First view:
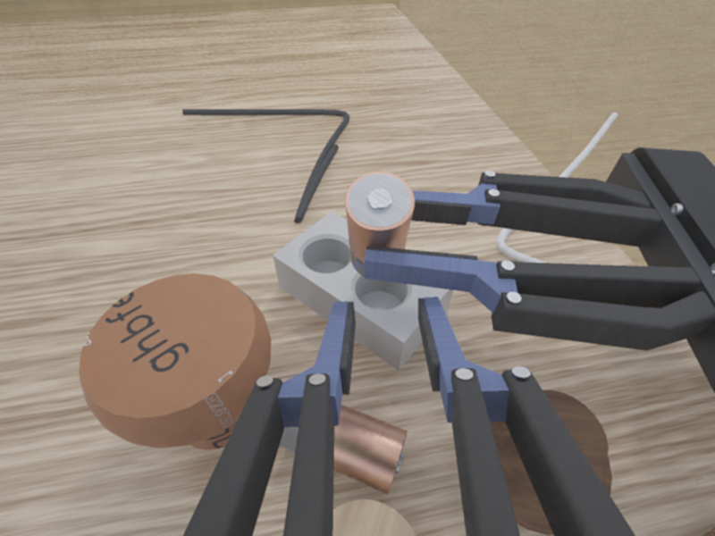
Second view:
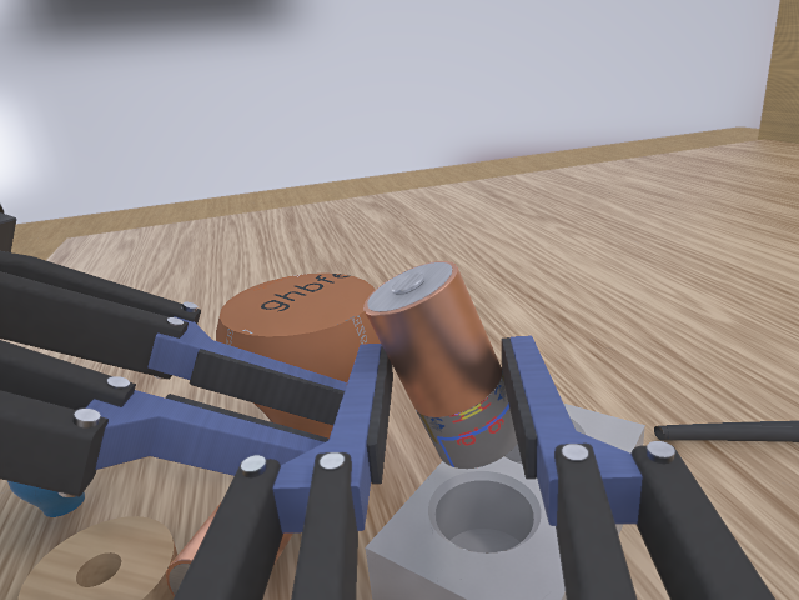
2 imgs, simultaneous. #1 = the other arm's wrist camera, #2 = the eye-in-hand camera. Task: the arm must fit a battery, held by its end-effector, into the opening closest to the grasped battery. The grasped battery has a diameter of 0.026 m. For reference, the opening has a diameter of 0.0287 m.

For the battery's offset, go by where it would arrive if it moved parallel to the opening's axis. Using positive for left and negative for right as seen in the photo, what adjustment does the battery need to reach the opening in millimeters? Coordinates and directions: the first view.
-4 mm
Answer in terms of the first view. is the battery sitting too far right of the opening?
no
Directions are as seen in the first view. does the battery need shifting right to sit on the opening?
yes
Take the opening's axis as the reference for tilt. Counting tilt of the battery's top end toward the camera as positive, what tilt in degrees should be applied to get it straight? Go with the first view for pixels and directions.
-20°
